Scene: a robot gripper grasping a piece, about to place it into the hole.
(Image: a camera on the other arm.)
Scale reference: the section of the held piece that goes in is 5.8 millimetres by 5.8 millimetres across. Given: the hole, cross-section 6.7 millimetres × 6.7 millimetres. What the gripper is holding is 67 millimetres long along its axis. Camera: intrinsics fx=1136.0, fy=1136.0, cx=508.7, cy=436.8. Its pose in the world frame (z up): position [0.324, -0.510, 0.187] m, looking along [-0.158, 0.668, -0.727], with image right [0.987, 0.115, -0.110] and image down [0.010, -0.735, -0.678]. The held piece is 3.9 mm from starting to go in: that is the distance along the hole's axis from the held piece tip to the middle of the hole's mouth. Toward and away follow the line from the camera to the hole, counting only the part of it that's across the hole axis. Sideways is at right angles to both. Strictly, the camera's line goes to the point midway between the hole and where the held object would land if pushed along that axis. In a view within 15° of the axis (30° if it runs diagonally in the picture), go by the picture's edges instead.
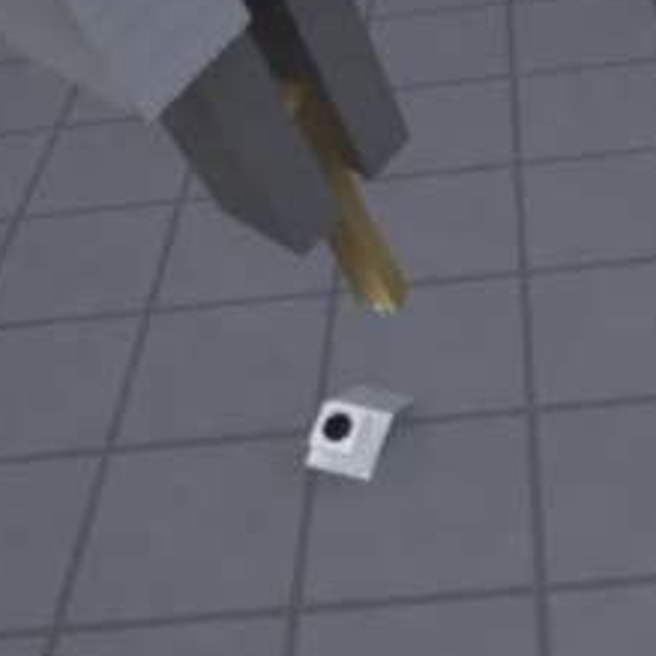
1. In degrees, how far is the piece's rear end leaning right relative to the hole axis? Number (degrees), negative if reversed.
4
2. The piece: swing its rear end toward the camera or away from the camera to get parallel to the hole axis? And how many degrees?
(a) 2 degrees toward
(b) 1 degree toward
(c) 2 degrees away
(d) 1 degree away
a
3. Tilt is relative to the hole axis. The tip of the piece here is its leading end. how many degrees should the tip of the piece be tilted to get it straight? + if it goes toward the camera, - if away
-2°
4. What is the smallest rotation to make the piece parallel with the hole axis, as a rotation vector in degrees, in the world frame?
[5, -2, 0]
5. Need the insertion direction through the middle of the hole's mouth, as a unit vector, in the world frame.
[0.09, 0.36, -0.93]
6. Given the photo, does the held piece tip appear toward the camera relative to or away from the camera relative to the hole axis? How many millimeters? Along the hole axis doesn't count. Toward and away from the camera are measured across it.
Away, 13 mm
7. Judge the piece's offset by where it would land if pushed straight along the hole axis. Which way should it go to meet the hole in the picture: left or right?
Left
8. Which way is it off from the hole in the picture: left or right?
Right
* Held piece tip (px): (389, 306)
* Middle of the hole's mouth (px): (337, 427)
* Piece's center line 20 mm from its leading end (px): (361, 254)
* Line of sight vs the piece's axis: 38 degrees
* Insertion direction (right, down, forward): [0.24, 0.37, 0.90]
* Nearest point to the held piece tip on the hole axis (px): (330, 420)
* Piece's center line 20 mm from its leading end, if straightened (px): (358, 261)
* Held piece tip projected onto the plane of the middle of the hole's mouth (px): (395, 314)
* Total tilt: 5 degrees
